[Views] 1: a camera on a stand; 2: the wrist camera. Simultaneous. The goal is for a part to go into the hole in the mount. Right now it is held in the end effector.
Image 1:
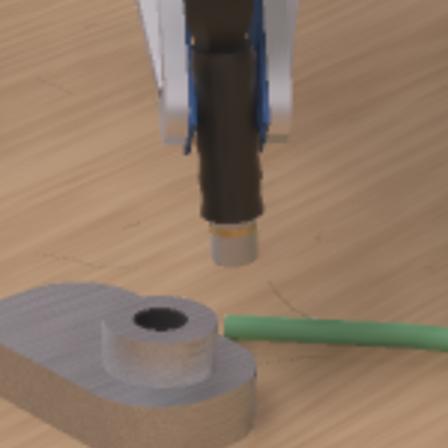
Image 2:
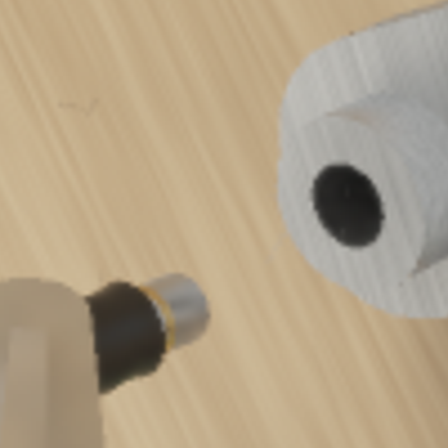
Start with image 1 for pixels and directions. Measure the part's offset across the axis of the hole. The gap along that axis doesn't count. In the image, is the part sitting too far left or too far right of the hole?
Right

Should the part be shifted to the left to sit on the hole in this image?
Yes

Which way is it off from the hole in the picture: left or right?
Right

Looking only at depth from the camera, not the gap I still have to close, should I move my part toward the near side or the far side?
Toward the far side.

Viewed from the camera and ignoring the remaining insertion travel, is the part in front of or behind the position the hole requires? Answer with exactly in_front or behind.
in_front

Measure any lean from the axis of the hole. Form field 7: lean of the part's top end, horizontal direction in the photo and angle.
Left, 5.1°

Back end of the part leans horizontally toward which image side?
Left
